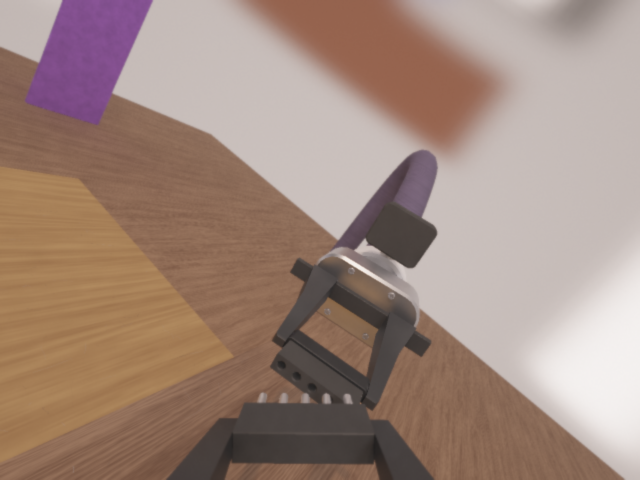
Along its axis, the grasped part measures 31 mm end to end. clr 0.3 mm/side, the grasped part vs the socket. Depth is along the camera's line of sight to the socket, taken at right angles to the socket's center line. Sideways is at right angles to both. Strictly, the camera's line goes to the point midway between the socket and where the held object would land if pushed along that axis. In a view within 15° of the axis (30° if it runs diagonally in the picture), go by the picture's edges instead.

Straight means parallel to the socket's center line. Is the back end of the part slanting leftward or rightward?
It slants rightward.
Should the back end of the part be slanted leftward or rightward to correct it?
It should be slanted leftward.
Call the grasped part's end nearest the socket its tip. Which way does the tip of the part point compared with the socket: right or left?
Left
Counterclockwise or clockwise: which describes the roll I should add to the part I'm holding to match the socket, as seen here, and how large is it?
Clockwise, 28°.
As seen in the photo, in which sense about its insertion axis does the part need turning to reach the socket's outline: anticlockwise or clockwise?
clockwise
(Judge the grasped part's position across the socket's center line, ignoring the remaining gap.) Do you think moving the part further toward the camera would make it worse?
Yes
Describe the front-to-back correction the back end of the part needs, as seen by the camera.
Leaning away from the camera
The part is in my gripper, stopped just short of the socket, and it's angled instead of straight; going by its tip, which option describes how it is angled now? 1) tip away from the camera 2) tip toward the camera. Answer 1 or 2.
1
